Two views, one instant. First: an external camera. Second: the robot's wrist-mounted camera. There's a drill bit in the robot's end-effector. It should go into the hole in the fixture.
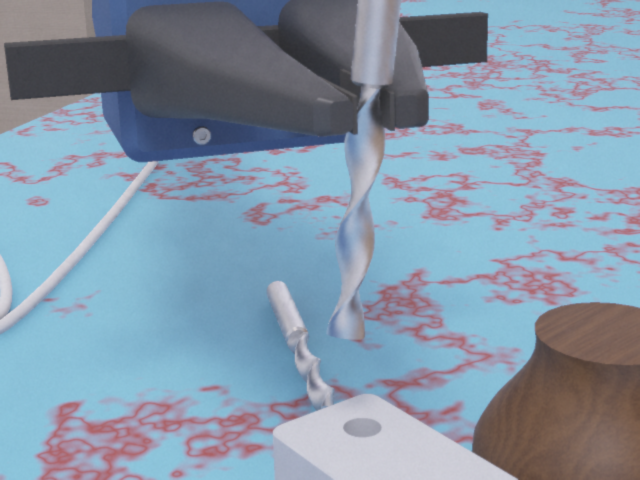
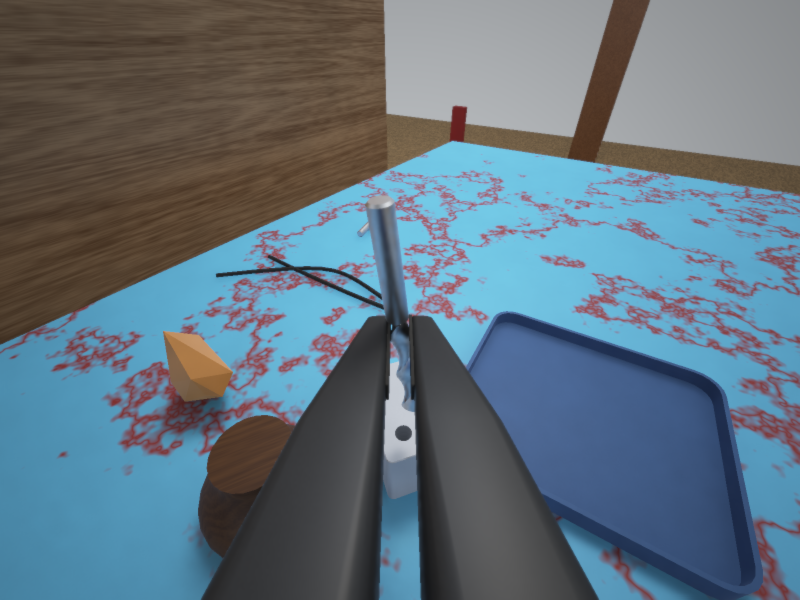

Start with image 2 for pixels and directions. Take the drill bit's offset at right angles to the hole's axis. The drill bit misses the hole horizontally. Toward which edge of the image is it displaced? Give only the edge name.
right

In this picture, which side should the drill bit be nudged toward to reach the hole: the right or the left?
It should be nudged toward the left.

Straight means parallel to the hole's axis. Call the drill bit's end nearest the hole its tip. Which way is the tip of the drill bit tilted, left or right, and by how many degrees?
Right, 6 degrees

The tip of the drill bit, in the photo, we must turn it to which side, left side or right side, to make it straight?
left
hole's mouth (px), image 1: (362, 427)
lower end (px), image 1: (345, 335)
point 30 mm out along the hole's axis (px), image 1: (361, 300)
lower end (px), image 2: (411, 408)
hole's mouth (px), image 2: (403, 433)
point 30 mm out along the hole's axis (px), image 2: (403, 395)
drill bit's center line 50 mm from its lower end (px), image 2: (398, 325)
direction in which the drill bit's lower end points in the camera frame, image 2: [0.11, 0.78, 0.61]
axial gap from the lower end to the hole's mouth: 2.2 cm
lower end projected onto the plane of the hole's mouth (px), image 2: (410, 434)
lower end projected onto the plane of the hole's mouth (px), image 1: (346, 428)

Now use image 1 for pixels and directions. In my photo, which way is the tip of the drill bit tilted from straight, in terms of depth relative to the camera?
Toward the camera

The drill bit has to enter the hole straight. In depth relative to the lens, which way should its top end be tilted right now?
Toward the lens
